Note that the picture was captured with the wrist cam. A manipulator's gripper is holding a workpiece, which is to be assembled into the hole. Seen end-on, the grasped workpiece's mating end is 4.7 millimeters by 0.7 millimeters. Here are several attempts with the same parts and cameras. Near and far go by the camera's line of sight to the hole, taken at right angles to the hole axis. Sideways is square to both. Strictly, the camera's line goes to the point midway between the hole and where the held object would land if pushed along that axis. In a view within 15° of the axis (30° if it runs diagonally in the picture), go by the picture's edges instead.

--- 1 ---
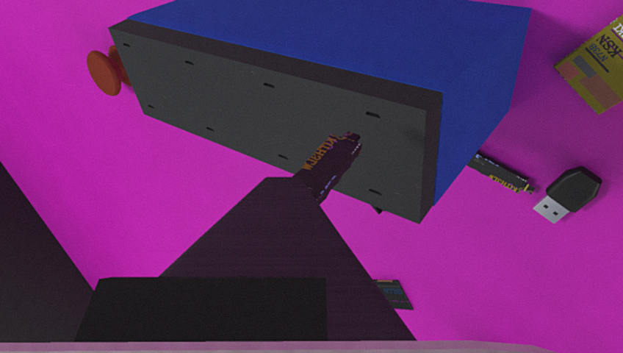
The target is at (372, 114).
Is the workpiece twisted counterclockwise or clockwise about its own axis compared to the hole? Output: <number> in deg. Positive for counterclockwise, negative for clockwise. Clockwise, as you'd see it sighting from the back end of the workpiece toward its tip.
-6
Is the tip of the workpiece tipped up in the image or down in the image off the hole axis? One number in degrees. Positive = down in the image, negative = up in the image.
-4
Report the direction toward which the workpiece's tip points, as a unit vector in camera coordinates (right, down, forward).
[0.50, -0.58, 0.64]
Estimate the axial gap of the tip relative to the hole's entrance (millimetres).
14

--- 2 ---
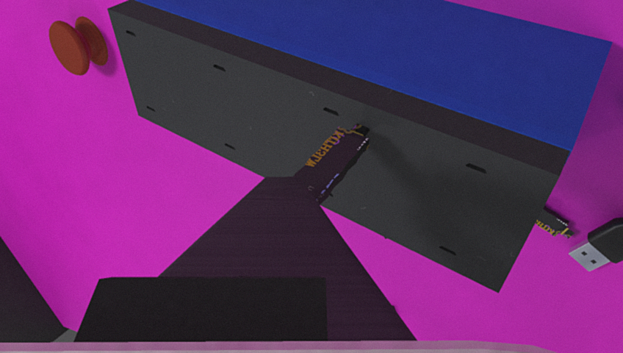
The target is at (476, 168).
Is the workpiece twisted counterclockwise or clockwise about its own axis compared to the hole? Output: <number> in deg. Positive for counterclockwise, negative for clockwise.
1
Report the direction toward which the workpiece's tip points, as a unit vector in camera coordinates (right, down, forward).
[0.56, -0.63, 0.54]
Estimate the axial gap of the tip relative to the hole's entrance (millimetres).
0

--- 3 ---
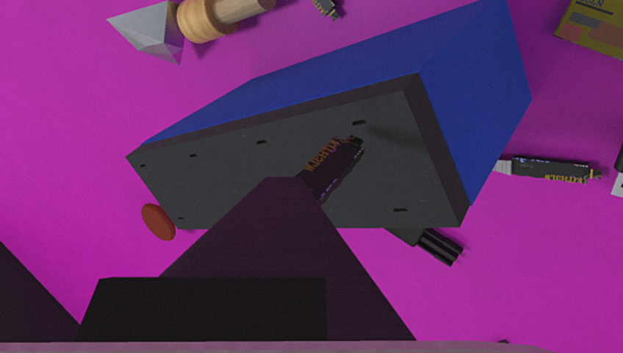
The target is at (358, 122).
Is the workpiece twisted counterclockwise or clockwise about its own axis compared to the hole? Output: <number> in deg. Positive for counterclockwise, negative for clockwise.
-33
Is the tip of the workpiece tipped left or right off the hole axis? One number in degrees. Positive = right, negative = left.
2
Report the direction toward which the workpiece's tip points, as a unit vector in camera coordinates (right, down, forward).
[0.52, -0.55, 0.65]
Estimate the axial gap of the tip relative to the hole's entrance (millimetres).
4

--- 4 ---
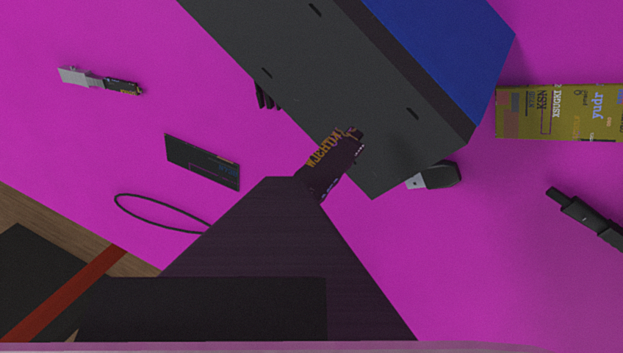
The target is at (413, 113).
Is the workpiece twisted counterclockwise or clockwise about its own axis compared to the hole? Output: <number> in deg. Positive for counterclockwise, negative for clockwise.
20
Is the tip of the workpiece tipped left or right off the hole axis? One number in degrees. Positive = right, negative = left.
1
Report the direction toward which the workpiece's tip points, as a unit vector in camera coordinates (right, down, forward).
[0.52, -0.61, 0.60]
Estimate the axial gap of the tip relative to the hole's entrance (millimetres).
19

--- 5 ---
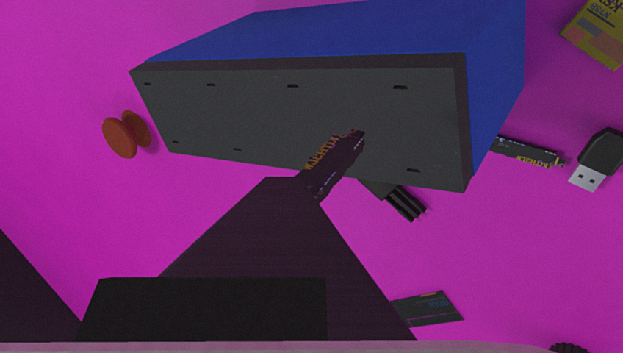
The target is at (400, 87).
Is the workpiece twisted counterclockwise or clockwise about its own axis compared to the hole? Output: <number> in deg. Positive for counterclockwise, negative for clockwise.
-5
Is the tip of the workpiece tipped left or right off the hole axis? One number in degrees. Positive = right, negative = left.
0
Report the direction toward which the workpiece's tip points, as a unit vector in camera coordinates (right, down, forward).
[0.53, -0.60, 0.60]
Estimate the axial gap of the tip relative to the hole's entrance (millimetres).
26

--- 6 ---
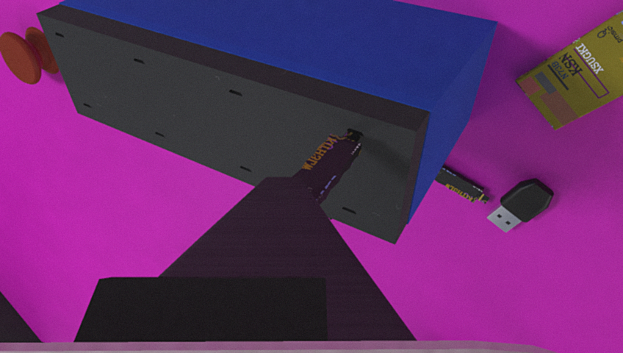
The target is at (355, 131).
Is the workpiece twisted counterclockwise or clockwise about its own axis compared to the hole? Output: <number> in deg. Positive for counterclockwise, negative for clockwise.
0
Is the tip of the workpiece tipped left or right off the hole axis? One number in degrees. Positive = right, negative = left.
0
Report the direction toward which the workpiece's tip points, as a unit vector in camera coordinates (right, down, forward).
[0.50, -0.58, 0.64]
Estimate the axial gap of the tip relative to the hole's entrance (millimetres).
1

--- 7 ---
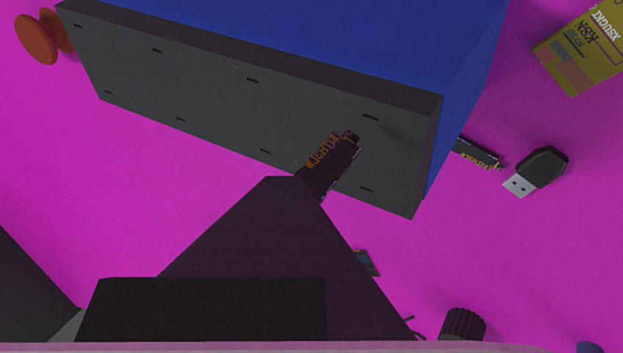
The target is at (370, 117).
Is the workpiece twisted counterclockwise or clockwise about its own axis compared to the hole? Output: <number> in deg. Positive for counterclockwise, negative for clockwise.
-20
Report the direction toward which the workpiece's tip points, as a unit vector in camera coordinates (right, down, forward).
[0.50, -0.58, 0.64]
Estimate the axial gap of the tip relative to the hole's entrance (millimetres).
9

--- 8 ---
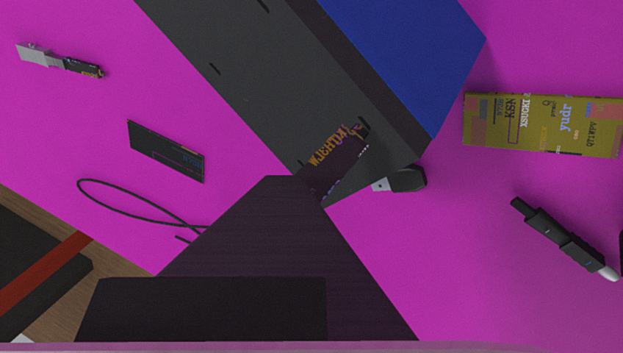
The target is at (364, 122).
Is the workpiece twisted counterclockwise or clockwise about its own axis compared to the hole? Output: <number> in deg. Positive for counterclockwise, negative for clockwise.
16
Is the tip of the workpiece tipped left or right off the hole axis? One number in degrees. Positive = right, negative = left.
2
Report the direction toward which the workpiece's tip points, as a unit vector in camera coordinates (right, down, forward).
[0.56, -0.62, 0.55]
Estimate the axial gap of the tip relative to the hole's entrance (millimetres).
4
